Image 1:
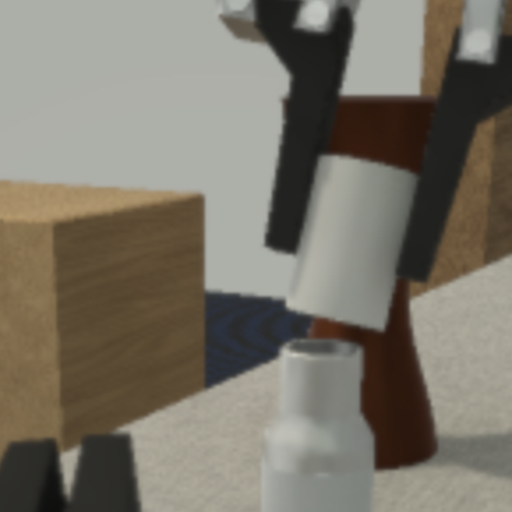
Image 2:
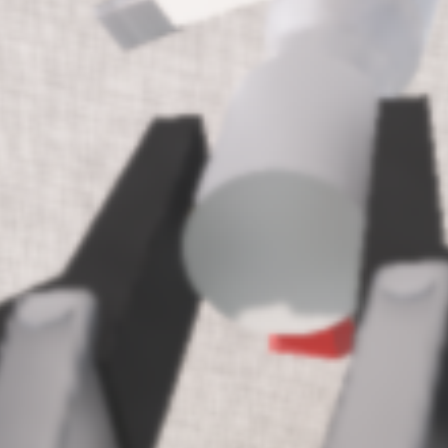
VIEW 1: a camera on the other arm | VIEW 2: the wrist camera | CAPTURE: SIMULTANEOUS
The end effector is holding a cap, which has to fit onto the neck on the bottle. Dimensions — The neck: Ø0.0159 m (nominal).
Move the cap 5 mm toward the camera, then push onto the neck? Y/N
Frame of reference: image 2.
No. That move goes the wrong way. Swing the cap's tail end 4 degrees left and 16 degrees away from the camera, pivoting on its leading end. Move the cap 5 mm away from the camera. Then push it straight on.
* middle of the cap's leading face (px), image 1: (334, 319)
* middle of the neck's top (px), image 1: (321, 347)
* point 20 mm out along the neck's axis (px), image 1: (324, 244)
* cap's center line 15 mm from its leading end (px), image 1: (352, 244)
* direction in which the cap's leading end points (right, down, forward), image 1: [-0.22, 0.96, 0.17]
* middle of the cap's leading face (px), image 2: (308, 125)
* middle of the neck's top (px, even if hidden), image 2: (311, 130)
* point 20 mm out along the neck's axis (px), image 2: (271, 239)
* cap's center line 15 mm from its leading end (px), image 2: (295, 185)
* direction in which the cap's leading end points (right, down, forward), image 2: [0.00, -0.47, 0.88]
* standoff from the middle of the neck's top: 5 mm
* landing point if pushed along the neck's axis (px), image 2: (317, 102)
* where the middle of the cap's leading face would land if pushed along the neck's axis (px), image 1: (333, 342)
